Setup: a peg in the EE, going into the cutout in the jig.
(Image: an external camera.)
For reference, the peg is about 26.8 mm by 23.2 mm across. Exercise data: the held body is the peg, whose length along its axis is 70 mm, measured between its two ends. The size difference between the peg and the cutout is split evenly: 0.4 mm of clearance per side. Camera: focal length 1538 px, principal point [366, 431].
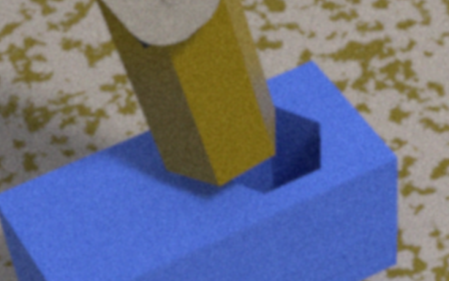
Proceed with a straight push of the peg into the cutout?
No. Tilt the peg's tail end 9° right, pivoting on its lower end. Move the peg 9 mm right and 4 mm farther from the camera. Then slide it straight in.
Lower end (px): [221, 139]
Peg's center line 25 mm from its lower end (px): [189, 50]
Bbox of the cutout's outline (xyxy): [209, 105, 320, 191]
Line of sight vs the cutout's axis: 45°
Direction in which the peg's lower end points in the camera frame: [0.18, 0.55, 0.82]
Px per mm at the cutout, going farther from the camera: 3.3
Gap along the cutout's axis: 8 mm
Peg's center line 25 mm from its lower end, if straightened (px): [209, 47]
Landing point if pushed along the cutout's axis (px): [224, 165]
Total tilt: 9°
